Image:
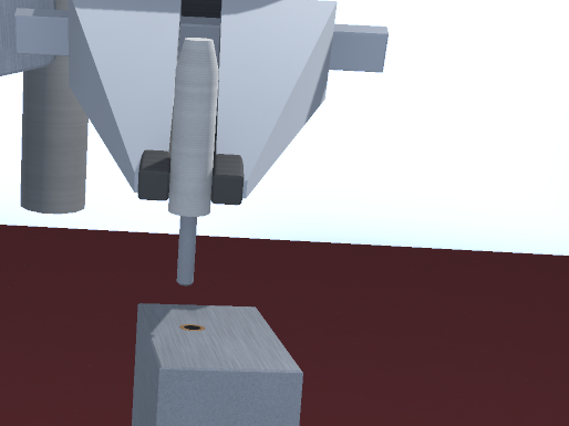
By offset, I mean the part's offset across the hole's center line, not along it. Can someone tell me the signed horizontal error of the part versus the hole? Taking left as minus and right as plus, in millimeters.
-2.4 mm
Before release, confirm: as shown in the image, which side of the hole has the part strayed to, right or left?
Left
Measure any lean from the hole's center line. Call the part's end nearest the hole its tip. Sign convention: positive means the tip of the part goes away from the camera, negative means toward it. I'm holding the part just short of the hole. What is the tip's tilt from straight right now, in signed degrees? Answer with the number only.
5.4
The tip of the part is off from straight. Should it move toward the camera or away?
toward
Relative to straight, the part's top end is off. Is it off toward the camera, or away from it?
toward
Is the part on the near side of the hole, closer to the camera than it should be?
Yes
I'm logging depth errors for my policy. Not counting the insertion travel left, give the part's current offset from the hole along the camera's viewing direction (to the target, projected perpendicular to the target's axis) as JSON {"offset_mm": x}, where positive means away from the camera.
{"offset_mm": -2.5}
